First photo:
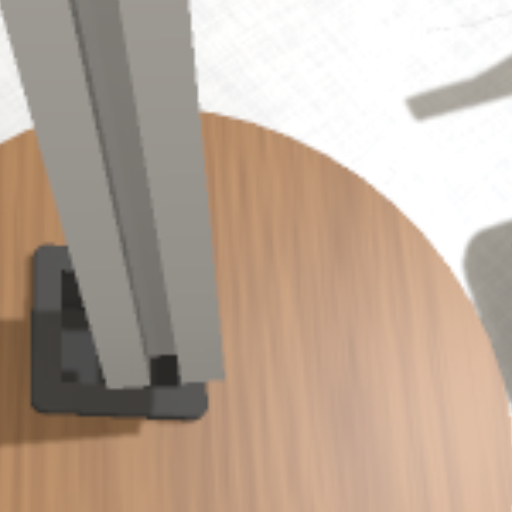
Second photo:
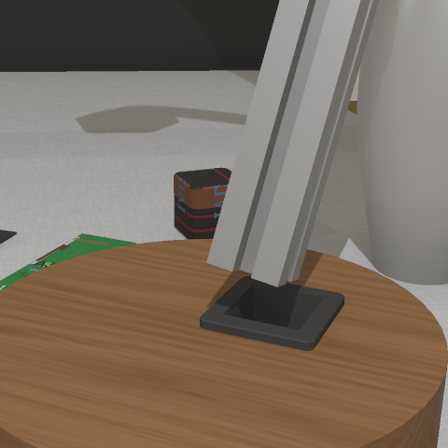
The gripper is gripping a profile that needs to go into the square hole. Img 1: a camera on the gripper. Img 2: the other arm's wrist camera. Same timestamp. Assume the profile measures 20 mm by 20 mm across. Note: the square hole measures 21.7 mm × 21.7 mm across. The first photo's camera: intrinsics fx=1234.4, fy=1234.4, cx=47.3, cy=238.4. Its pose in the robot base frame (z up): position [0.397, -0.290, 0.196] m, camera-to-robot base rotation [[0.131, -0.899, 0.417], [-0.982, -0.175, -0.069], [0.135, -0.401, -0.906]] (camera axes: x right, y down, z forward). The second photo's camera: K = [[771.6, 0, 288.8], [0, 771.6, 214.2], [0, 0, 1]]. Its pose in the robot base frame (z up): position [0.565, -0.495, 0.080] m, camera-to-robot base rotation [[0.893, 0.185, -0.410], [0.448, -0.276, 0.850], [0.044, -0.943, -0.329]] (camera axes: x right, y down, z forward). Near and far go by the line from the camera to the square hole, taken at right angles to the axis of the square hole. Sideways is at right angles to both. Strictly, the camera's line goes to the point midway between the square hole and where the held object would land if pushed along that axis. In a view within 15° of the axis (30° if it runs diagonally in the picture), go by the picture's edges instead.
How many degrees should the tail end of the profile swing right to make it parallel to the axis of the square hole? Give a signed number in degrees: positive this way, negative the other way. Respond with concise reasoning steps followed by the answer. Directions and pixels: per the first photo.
Bottom at (162, 332)
50 mm back along its center line: (132, 167)
If it were straight, that would be at (242, 212)
The difference has a component of 117.2 px left
At about 7.2 px/mm, that's 117.2 / 7.2 = 16.3 mm
Its tail end leans asin(16.3 / 50) = 19° that way, so its bottom points right
Answer: 19

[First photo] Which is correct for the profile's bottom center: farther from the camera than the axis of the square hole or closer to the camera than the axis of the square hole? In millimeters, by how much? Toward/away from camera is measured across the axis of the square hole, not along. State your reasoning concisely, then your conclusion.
The first photo: bottom at (162, 332), square hole at (120, 328)
The second photo: bottom at (253, 271), square hole at (275, 305)
Let g be the gap along the axis, d the offset away from the first photo's camera, and s the offset to the right in the first photo
s ≈ 6.9 mm
In the first photo it looks 3.0 mm out along the axis: 0.38 g + 0.92 d - 0.04 s = 3.0
In the second photo it looks 8.8 mm out along the axis: 0.9 g - 0.34 d - 0.28 s = 8.8
Solving: g = 11.5 mm, d = -1.2 mm
Answer: Closer, 1.2 mm
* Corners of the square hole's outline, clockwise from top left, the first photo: (62, 270), (175, 277), (179, 388), (61, 382)
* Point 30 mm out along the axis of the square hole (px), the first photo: (154, 266)
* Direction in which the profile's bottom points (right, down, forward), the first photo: [0.16, 0.53, 0.83]
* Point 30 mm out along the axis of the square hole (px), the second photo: (279, 202)
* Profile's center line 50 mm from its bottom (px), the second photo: (305, 89)
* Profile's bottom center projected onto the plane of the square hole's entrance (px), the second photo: (252, 310)
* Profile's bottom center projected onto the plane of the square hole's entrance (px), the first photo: (148, 353)
